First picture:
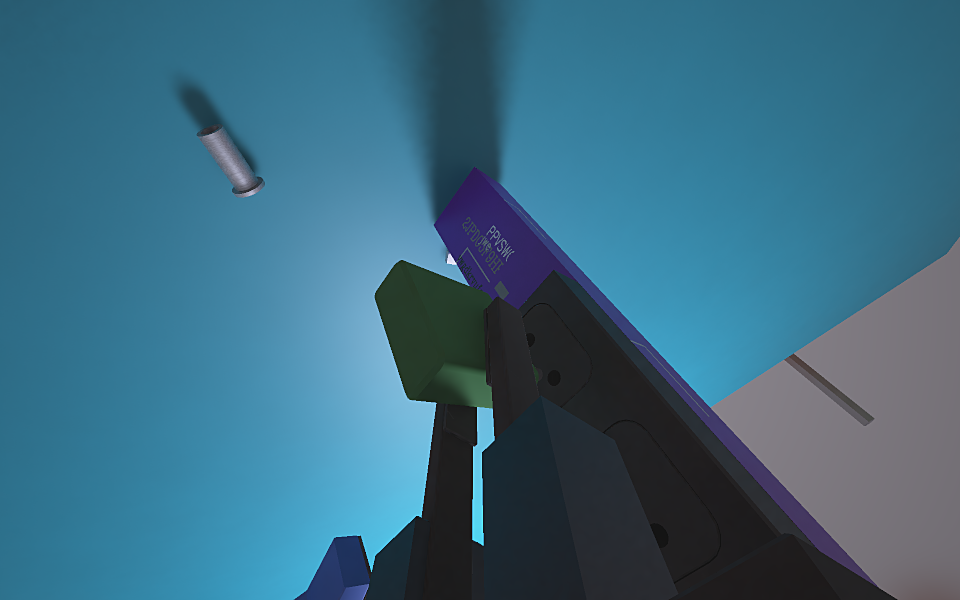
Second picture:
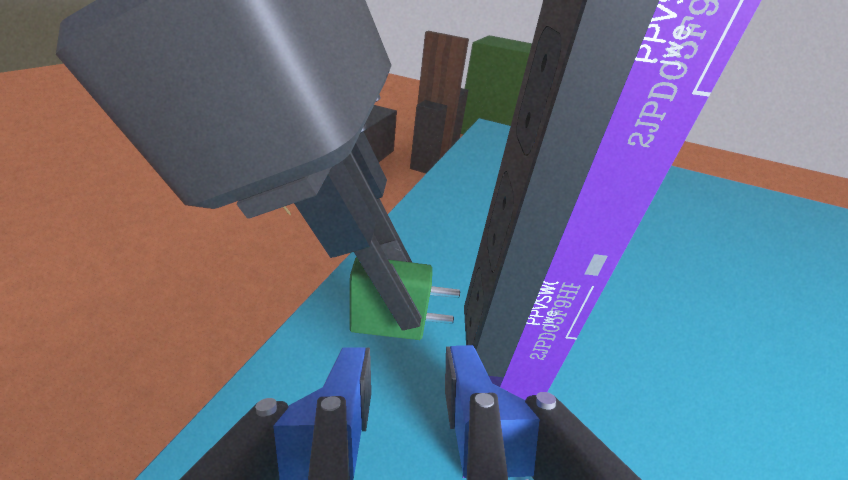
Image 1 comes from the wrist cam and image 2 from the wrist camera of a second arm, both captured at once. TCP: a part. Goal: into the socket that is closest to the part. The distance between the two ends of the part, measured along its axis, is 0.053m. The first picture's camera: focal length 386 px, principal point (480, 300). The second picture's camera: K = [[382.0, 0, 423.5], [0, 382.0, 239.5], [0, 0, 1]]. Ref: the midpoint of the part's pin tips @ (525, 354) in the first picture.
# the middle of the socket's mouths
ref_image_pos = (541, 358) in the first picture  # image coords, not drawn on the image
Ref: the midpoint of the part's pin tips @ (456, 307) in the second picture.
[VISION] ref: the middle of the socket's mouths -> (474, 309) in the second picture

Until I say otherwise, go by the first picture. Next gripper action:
It's lined up and straight, so slide it straight in.
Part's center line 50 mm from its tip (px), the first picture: (411, 324)
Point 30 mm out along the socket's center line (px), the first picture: (485, 344)
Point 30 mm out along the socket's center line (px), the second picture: (415, 302)
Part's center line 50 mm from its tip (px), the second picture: (358, 295)
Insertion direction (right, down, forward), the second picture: [0.99, 0.12, 0.04]
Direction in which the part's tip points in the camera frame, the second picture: [0.99, 0.12, 0.03]
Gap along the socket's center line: 9.2 mm
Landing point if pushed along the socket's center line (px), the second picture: (474, 309)
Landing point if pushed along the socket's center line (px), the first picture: (540, 358)
